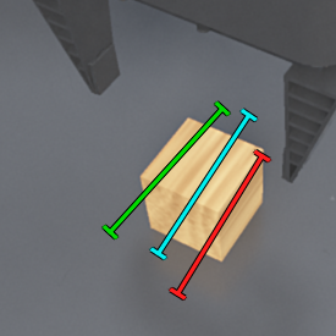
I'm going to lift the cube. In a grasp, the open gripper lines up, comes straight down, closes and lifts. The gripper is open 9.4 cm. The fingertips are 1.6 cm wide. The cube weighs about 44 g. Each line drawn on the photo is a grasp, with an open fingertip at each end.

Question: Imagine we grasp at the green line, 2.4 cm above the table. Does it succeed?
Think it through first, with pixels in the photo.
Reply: Open fingertips: (110, 232) and (222, 108)
Way in: clear.
The fingers overlap it by 1.8 cm from their tips.
Width at the pads: 4.1 cm
Once gripped, the pads press on it head-on.
Weight: about 44 g
Center of mass: (205, 189), 2.0 cm horizontally from the middle of where it's gripped
The pads can hold that.
Answer: Yes.
